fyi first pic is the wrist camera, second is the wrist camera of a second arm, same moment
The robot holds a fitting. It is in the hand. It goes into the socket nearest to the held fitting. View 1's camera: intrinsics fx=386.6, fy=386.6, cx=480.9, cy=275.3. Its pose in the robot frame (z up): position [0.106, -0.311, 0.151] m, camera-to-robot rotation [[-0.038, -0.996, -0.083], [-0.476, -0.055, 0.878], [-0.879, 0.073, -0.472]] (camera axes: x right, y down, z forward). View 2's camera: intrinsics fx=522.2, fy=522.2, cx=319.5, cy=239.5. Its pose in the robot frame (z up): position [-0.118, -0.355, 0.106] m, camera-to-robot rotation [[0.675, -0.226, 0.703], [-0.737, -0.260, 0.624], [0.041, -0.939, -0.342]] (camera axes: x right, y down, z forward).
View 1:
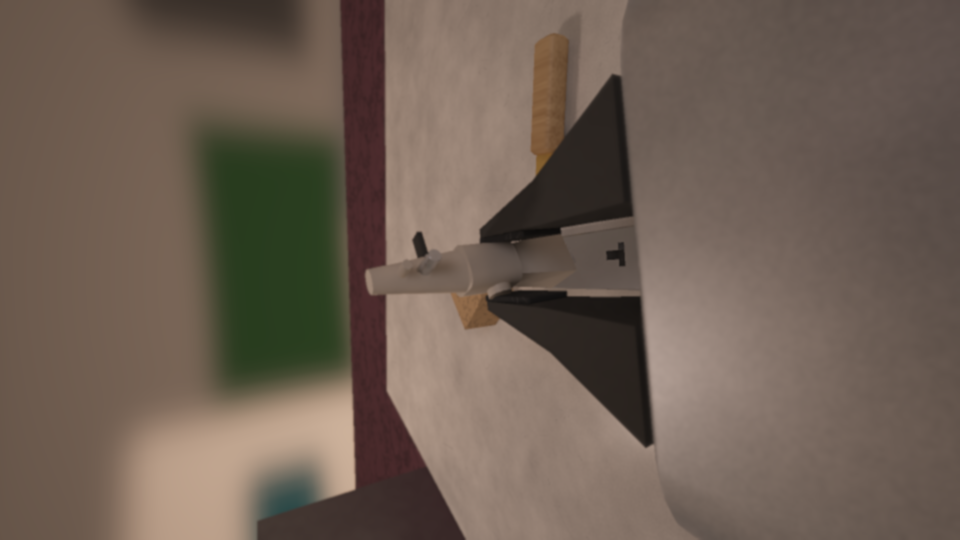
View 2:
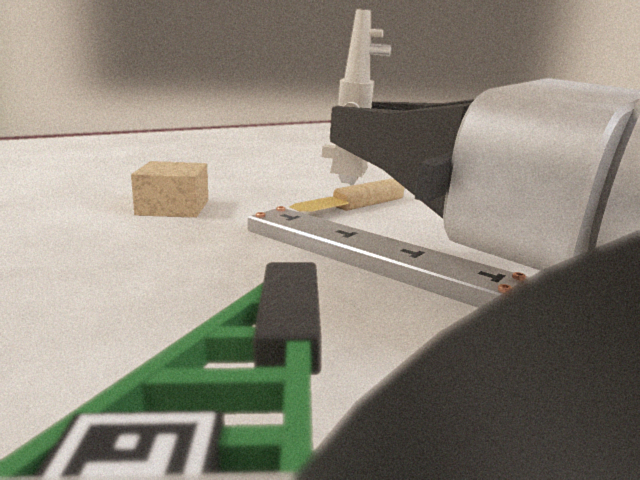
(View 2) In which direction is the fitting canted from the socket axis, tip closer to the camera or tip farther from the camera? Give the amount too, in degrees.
Farther, 4°
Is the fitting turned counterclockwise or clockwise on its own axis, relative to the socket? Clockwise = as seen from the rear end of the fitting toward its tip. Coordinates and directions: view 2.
Counterclockwise
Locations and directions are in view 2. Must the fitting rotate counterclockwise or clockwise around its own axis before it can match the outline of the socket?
Clockwise
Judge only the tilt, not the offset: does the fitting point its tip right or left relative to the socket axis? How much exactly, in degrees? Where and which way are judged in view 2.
Left, 1°
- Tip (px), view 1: [567, 258]
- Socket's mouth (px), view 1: [615, 254]
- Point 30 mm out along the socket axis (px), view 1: [565, 258]
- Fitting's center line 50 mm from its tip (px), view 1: [467, 270]
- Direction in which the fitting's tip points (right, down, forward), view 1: [0.85, -0.11, 0.52]
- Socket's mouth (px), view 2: [344, 233]
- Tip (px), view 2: [348, 182]
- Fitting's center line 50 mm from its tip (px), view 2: [356, 87]
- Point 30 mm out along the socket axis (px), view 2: [348, 180]
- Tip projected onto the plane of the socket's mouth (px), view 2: [345, 233]
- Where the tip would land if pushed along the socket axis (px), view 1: [615, 255]
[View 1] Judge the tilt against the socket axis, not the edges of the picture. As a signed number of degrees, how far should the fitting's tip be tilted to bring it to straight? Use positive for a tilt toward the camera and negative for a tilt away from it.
+3°
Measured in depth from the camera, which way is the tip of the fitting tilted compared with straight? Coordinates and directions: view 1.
Away from the camera
